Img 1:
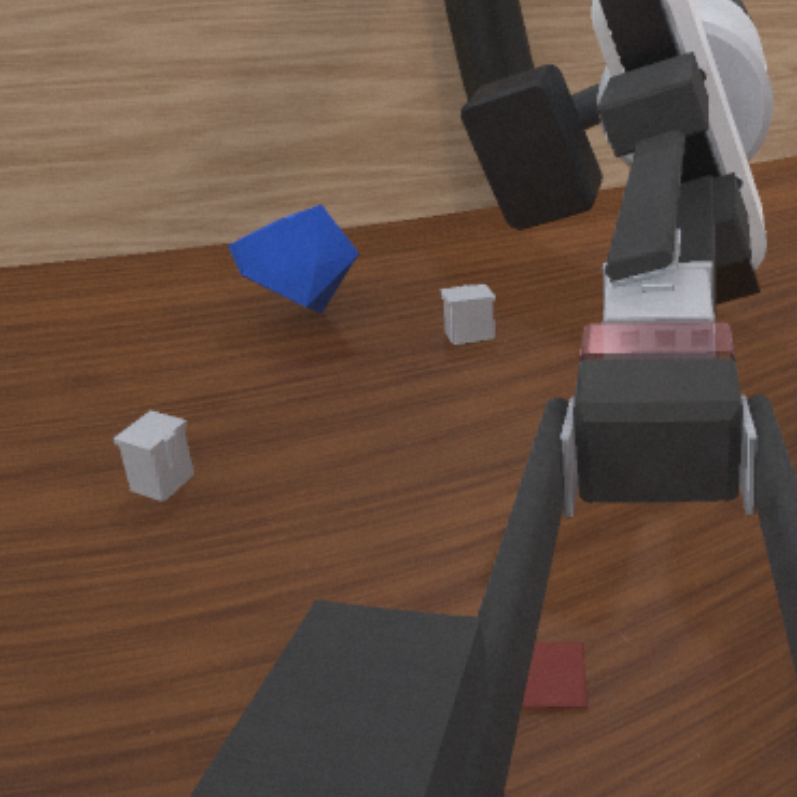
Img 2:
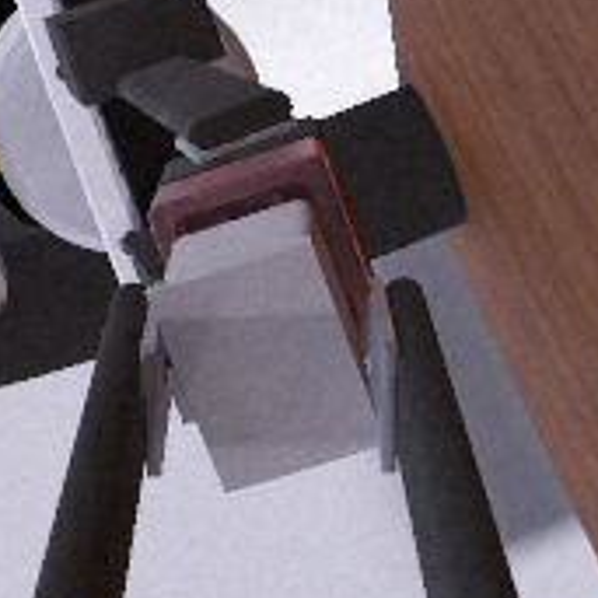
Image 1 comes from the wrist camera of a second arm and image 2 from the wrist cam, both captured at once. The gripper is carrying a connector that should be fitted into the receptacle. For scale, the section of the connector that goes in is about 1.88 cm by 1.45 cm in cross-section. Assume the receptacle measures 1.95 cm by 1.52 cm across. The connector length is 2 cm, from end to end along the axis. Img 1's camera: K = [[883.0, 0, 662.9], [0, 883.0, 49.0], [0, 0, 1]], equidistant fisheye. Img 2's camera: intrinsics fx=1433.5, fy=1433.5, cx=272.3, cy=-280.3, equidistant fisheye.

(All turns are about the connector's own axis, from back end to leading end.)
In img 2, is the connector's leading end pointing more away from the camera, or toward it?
away
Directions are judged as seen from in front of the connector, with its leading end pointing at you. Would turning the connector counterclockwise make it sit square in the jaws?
yes
